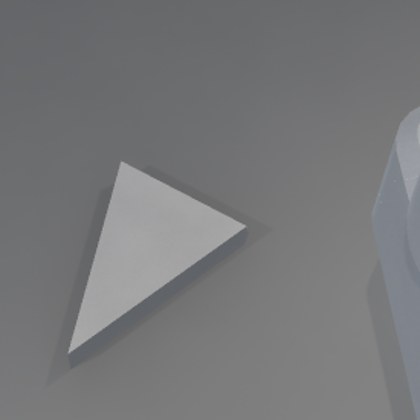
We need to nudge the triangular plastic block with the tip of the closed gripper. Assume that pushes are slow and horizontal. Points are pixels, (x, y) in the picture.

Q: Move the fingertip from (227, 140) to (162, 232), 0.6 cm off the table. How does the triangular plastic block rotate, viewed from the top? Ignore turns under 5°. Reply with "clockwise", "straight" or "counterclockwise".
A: straight
